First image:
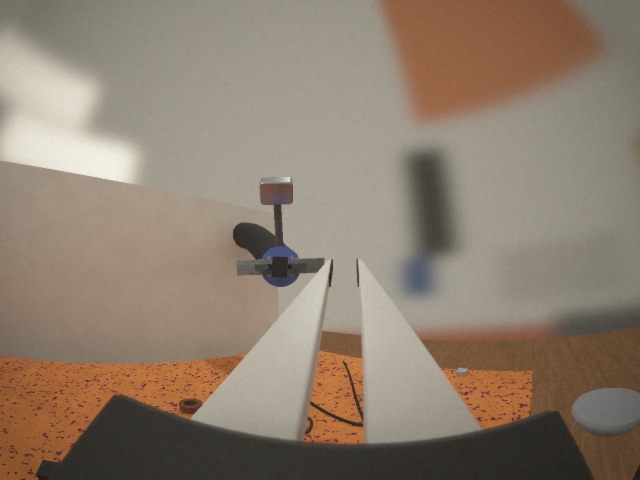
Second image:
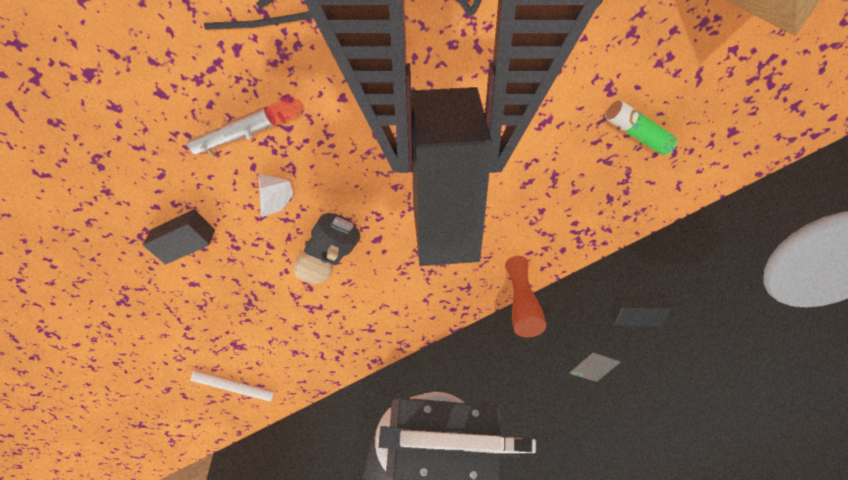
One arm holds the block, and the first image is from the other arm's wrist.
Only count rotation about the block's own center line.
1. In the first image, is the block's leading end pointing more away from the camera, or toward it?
Toward
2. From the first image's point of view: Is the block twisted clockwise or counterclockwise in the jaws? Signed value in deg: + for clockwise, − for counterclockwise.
5
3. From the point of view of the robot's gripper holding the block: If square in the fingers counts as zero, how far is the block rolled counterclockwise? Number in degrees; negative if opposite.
5
